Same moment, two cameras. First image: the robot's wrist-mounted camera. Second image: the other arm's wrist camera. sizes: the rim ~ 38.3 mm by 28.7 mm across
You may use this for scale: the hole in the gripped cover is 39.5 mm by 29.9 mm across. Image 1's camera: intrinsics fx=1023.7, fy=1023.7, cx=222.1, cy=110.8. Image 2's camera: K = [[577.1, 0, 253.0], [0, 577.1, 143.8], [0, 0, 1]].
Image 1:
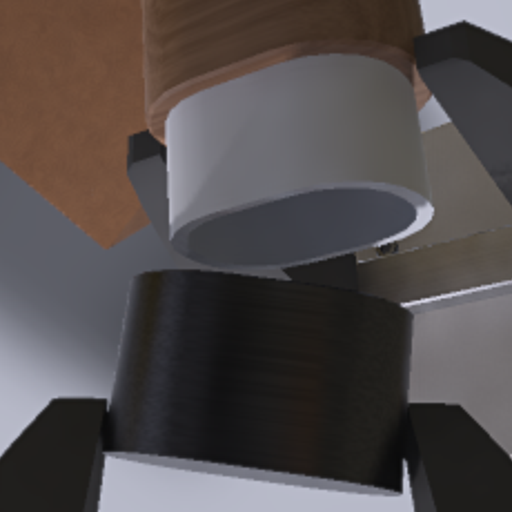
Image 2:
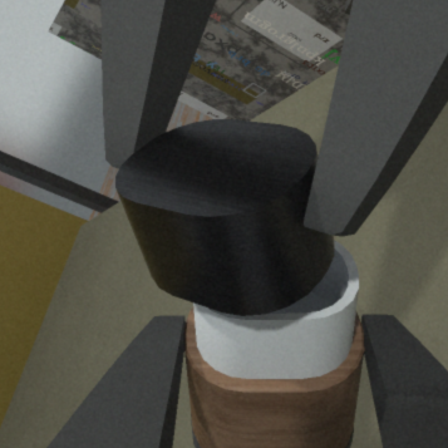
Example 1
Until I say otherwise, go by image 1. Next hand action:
Tilt the gripped cover's rear end 12° right and 4° toward the camera, pivoting on its leading end. Twist it 33° counterclockwise, as seen from its rear end. Move the gripped cover 5.4 mm right and 6.5 mm toward the camera. Then slide it straight on.
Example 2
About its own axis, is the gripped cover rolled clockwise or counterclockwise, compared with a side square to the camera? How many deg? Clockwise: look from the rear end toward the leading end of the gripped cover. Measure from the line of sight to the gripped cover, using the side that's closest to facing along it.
Clockwise, 1°
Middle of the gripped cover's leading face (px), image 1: (270, 302)
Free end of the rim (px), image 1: (300, 230)
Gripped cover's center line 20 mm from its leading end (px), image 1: (254, 443)
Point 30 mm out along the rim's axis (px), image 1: (322, 444)
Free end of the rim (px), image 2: (274, 271)
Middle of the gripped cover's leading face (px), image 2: (240, 253)
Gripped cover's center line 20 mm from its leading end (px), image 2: (217, 178)
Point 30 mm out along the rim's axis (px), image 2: (276, 162)
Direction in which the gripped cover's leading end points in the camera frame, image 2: [0.21, 0.85, 0.48]
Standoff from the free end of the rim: 8.4 mm
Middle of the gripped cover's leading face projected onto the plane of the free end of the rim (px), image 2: (240, 281)
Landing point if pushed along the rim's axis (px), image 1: (265, 248)
